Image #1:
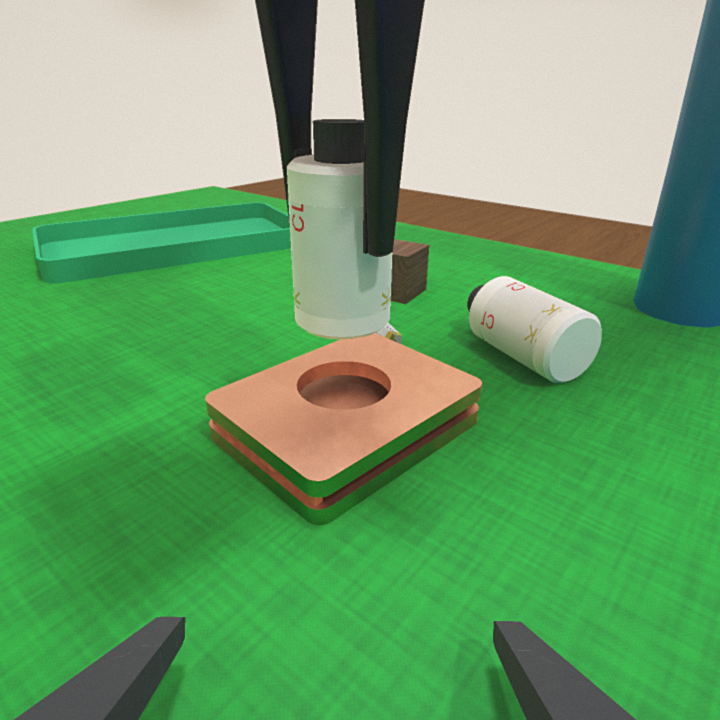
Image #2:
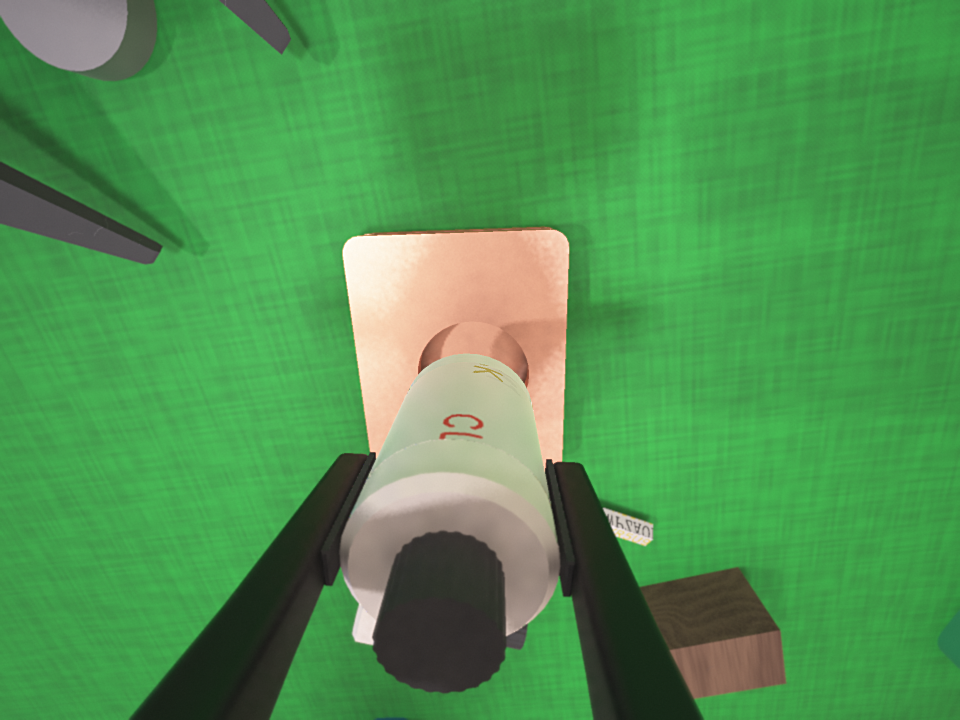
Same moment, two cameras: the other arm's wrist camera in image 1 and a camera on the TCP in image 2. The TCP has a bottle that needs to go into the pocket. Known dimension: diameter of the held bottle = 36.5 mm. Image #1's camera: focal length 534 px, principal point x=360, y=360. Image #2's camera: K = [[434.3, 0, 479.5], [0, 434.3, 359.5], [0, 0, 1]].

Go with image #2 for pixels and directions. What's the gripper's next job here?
It's lined up and straight, so push it straight in.
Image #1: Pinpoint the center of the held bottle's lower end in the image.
x=342, y=321
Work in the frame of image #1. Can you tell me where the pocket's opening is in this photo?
x=344, y=383
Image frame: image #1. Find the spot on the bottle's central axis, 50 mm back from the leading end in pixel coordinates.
x=341, y=187
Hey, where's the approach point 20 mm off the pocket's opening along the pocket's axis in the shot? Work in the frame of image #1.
x=343, y=340
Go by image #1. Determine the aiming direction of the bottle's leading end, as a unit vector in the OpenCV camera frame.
[-0.01, 0.88, 0.47]
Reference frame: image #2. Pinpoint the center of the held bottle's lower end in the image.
x=468, y=410
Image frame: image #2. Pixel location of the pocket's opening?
x=473, y=375
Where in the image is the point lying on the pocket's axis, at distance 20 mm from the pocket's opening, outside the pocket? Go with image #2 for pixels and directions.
x=470, y=399
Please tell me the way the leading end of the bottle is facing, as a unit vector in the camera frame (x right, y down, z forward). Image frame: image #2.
[0.03, -0.34, 0.94]
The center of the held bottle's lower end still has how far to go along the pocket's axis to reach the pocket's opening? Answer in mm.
28 mm
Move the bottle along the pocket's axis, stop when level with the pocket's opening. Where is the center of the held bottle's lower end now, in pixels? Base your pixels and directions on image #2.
x=473, y=374
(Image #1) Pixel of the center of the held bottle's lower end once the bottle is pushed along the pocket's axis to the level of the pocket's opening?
x=343, y=383
